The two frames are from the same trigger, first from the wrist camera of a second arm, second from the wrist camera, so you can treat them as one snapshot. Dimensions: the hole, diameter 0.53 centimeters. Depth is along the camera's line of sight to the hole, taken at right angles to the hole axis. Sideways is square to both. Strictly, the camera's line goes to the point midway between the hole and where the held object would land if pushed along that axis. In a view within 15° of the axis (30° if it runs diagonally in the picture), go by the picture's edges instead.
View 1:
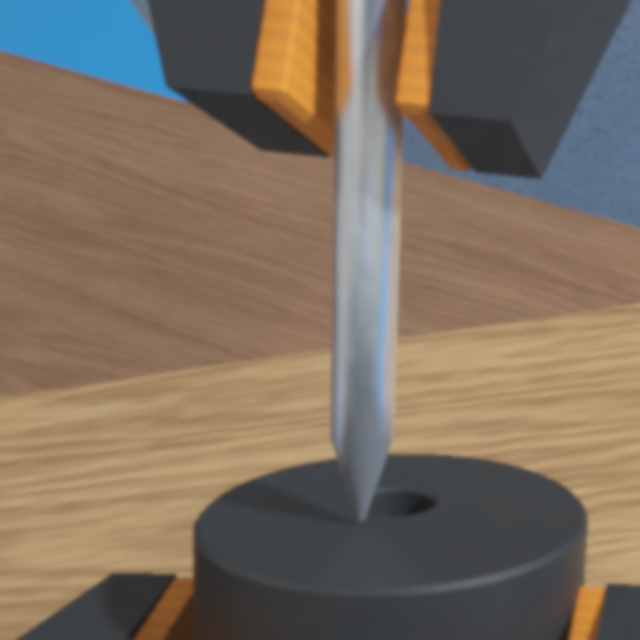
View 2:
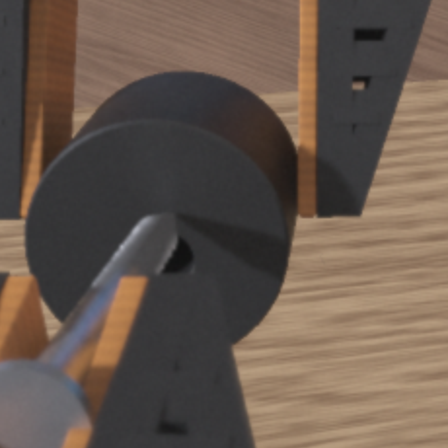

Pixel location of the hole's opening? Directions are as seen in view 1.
(395, 501)

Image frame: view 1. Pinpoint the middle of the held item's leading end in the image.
(360, 518)

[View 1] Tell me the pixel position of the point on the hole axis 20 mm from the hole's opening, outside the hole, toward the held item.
(404, 209)

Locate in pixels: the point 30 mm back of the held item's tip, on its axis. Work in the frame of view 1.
(371, 35)

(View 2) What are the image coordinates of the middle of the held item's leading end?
(170, 214)

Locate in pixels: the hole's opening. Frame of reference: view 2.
(165, 260)

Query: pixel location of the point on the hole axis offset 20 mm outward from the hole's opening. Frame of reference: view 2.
(111, 382)

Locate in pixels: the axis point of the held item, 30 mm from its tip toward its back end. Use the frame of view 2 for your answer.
(64, 371)

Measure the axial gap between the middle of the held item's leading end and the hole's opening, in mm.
1 mm

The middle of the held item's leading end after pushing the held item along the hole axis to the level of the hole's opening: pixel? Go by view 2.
(171, 212)

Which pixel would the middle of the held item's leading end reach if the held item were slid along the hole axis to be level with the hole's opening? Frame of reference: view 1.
(360, 526)

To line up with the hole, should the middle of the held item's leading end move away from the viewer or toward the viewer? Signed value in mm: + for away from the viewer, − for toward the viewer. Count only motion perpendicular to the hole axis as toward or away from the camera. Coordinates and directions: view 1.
4

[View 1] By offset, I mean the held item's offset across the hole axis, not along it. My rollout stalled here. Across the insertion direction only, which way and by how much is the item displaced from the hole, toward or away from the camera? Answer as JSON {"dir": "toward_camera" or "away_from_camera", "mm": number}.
{"dir": "toward_camera", "mm": 4}

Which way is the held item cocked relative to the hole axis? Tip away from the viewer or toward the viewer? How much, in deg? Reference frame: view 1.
Away, 5°

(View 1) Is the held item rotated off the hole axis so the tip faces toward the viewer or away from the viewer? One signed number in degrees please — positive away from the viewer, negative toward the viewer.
5

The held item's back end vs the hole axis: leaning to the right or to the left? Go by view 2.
Left

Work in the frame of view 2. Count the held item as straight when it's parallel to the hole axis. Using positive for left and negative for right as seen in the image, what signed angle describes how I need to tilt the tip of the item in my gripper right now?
3°
